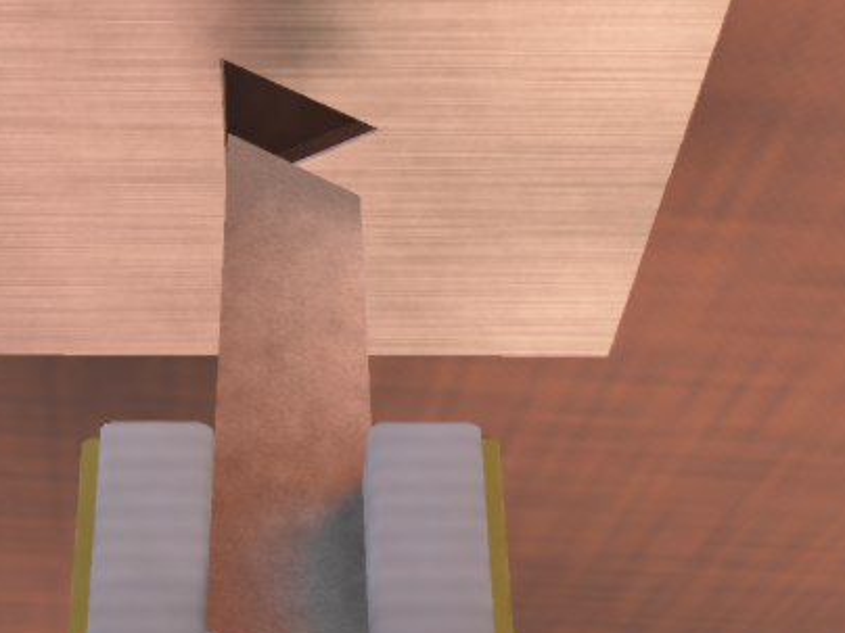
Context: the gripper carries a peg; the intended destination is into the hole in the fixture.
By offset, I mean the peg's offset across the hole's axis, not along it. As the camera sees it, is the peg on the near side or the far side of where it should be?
the near side
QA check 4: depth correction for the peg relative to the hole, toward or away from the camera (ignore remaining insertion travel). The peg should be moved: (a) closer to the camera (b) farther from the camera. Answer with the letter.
b
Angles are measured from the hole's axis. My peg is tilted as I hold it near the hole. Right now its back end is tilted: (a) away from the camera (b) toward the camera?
b
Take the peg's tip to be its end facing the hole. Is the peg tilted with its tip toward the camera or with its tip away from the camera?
It's tilted 8° with its tip away from the camera.
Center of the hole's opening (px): (276, 129)
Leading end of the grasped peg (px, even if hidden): (274, 191)
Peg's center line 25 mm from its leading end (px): (272, 360)
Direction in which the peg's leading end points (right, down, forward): [0.00, -0.79, 0.61]
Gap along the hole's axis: 10 mm
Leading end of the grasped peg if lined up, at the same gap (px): (275, 201)
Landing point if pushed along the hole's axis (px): (274, 119)
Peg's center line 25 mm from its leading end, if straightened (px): (272, 385)
